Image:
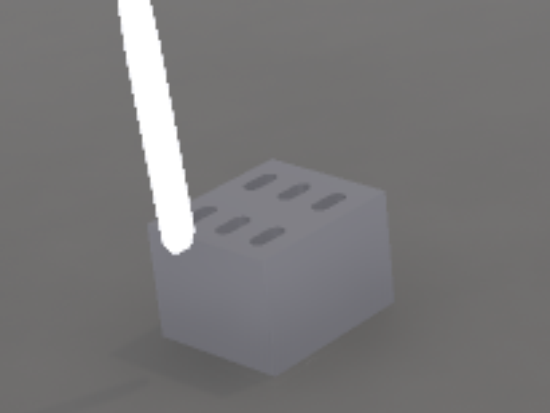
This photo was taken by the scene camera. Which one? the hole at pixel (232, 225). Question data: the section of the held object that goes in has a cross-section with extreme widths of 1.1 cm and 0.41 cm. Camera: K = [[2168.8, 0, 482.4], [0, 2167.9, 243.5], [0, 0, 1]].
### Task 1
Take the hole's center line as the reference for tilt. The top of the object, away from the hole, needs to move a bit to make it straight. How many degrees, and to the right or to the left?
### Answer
3.0° to the right
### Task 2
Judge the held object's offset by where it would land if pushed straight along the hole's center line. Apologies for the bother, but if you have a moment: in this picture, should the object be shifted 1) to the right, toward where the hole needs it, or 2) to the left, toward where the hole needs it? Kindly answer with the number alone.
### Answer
1
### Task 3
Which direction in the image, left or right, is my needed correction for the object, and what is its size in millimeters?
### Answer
Right, 15 mm
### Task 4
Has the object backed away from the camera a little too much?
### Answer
No
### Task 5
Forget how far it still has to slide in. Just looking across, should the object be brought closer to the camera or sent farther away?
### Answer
farther away
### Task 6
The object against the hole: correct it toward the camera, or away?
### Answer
away
